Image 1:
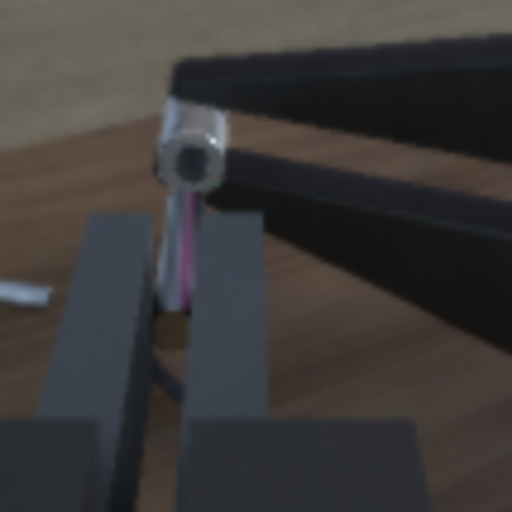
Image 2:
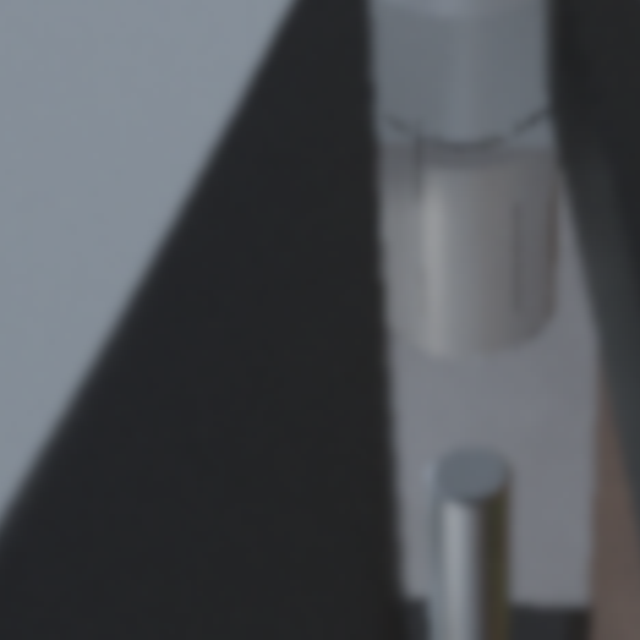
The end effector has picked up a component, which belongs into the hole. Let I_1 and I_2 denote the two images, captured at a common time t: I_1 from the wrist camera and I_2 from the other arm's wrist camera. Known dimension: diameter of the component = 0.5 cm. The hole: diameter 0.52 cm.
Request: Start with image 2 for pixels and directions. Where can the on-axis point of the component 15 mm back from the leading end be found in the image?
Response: (470, 622)

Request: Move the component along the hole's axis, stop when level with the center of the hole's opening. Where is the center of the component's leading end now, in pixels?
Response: (468, 305)

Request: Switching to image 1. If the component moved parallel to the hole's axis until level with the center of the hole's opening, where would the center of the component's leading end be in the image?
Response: (190, 164)

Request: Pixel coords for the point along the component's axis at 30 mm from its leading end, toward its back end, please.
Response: (173, 326)

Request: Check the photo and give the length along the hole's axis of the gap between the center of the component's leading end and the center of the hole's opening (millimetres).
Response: 13.9 mm

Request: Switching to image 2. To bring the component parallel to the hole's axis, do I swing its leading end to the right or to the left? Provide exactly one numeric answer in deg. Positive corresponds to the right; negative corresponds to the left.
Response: 0

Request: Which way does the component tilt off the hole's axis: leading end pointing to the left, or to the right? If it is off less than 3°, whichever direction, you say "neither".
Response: neither

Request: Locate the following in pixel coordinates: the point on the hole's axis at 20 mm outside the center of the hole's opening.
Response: (470, 538)

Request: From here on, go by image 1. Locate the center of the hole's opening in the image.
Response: (191, 164)

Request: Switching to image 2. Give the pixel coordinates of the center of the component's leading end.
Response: (470, 472)

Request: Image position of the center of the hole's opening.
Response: (468, 305)

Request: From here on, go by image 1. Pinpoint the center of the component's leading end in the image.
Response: (186, 206)

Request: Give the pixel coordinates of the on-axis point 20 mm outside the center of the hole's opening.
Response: (184, 227)
